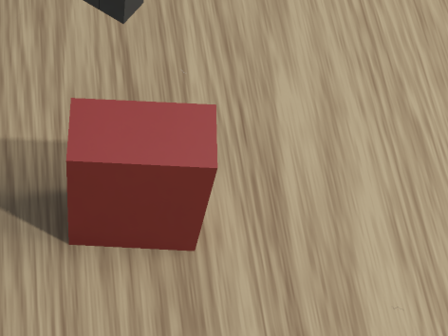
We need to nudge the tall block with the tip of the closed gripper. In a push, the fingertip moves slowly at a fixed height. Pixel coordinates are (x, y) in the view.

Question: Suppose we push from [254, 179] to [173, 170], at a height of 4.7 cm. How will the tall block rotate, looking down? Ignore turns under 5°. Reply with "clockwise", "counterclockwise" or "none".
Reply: none

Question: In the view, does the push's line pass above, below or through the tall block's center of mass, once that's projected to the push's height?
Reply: Through it

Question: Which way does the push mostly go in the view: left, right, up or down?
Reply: left
